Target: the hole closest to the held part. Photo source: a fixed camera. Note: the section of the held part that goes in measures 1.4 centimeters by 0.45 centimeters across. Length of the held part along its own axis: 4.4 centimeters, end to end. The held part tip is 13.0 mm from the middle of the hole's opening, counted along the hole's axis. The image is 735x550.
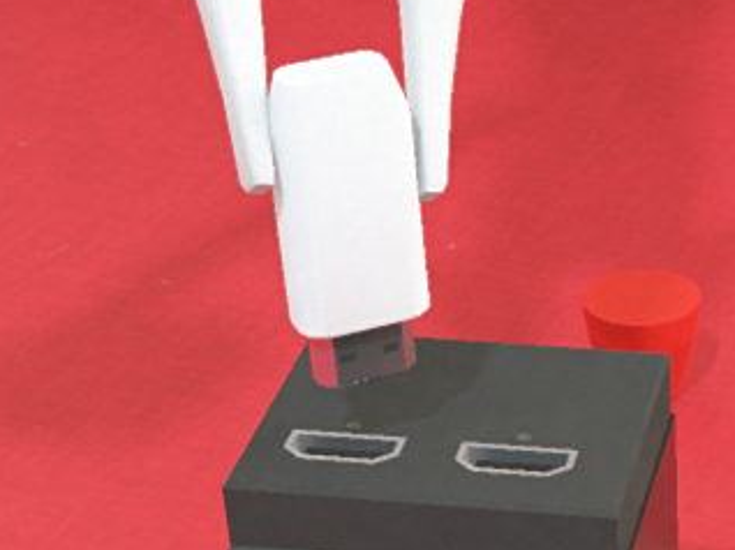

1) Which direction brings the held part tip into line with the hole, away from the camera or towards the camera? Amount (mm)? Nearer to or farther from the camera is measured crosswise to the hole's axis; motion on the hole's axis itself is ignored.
2 mm away

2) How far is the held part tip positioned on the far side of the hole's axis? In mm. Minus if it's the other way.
-2
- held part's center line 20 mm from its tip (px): [351, 240]
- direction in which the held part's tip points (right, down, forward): [0.04, 0.85, 0.52]

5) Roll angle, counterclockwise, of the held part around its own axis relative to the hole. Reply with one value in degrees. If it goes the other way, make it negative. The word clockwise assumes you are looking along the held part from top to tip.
34.3

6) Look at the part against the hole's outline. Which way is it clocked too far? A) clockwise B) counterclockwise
B
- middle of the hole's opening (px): [343, 447]

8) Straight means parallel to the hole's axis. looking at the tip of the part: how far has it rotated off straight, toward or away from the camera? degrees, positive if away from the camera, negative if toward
-2.3°

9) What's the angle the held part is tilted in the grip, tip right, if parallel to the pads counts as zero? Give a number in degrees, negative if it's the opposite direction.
15.3
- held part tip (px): [367, 373]
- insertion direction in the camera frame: [0.02, 0.83, 0.55]
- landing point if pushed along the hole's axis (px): [375, 453]
